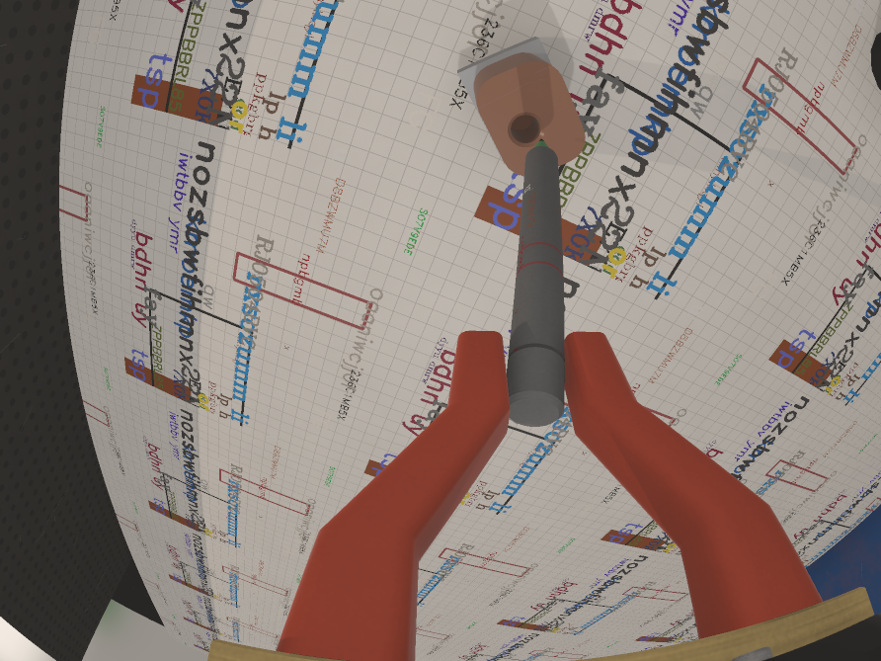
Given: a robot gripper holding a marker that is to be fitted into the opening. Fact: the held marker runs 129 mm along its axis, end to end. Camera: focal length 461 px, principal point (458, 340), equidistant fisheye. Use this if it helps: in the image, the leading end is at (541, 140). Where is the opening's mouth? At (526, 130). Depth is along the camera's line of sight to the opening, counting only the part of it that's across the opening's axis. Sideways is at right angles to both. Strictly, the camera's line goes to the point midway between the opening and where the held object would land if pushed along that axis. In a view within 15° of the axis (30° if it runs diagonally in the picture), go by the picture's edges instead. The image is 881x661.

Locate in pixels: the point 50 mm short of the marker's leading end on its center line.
(541, 201)

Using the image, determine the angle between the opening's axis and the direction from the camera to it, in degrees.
16.7°

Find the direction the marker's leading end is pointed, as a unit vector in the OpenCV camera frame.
[0.15, -0.74, 0.66]

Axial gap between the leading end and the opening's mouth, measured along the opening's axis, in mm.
5.7 mm

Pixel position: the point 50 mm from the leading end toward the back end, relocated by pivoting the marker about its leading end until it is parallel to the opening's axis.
(567, 184)

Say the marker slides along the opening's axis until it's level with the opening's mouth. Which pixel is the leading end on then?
(539, 136)

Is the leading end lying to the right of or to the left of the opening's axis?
Right

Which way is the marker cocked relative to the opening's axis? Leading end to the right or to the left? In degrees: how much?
Right, 11.3°

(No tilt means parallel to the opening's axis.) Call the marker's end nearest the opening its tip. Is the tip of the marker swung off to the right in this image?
Yes.

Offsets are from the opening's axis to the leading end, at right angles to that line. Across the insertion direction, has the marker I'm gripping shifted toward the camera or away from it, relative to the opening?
It has shifted away from the camera.

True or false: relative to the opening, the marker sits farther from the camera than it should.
True

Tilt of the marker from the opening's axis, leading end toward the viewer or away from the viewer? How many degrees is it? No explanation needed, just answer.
Toward, 1.8°
